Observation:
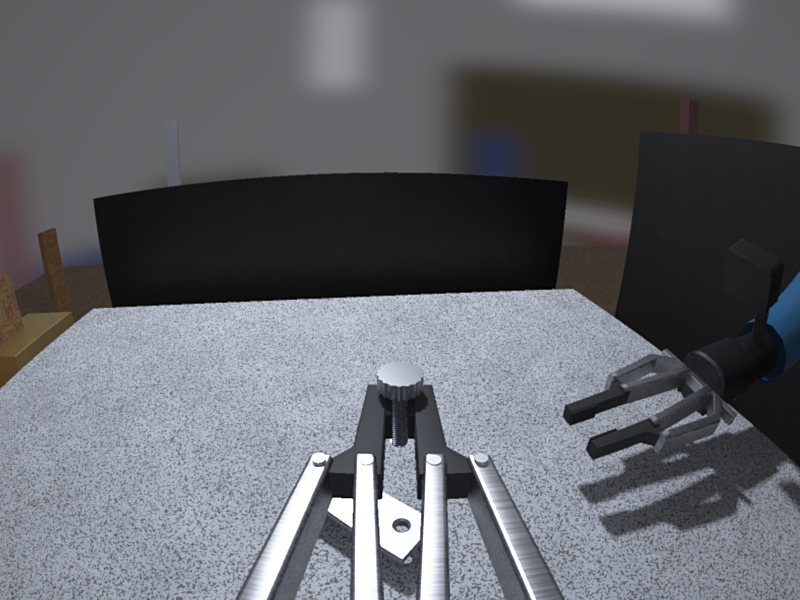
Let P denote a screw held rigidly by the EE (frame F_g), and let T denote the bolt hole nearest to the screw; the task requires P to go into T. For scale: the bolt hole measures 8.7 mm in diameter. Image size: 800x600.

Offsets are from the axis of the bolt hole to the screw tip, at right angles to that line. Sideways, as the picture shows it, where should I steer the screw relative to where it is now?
Further right
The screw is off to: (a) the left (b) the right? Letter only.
a
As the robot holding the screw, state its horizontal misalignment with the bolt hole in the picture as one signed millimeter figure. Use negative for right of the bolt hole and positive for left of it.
+2.0 mm
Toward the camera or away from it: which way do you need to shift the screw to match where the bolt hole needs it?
Away
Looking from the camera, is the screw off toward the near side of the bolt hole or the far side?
Near side
